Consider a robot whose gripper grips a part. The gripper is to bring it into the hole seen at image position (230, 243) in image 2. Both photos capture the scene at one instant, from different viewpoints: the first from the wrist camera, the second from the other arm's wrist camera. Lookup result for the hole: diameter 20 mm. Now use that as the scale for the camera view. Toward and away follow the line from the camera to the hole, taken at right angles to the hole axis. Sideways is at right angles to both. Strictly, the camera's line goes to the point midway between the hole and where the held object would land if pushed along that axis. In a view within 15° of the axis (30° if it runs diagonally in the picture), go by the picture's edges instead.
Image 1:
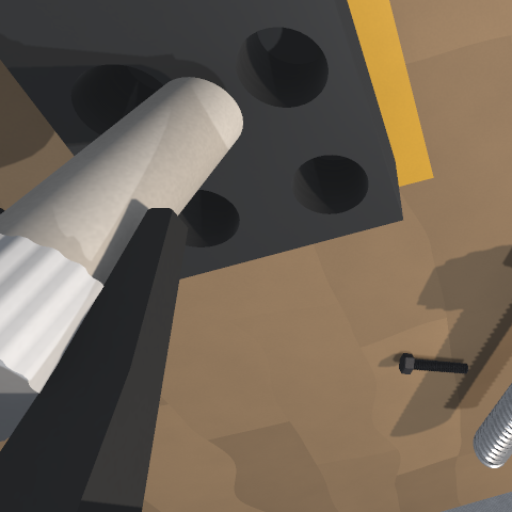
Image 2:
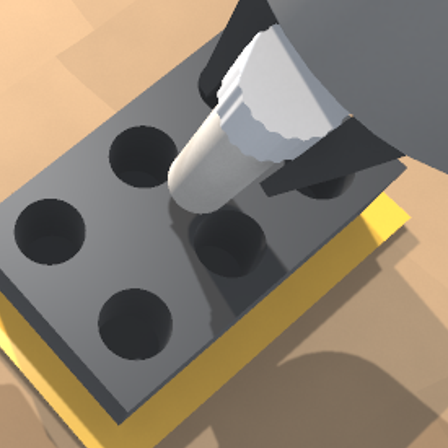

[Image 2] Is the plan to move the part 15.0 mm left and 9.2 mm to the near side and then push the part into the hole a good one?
Not yet. That move goes the wrong way. Tilt the part's rear end 10 degrees left and 6 degrees to the far side, pivoting on its tip. Shift the part 15.0 mm right and 9.2 mm to the near side. Then push it straight in.

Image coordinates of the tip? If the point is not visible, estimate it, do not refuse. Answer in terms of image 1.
(202, 112)

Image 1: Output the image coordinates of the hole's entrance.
(125, 105)

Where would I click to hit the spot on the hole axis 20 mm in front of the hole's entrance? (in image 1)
(80, 156)

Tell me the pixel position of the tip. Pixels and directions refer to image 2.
(199, 182)

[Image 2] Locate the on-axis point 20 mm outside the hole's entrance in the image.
(250, 211)

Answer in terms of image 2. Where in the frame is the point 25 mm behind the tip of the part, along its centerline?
(231, 149)

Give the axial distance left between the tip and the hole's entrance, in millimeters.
6.3

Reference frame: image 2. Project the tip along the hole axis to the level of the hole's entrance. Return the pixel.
(194, 193)

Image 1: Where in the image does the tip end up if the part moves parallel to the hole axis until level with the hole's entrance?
(210, 99)

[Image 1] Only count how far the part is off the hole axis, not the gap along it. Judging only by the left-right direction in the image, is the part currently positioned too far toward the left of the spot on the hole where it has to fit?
No

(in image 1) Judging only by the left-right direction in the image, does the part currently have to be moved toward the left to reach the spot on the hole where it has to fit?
Yes
